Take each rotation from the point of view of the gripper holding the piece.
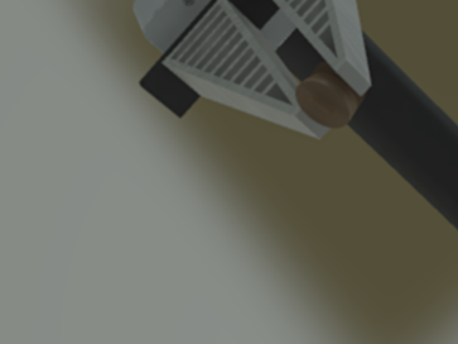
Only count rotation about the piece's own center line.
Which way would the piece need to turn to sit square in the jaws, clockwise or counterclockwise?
Counterclockwise
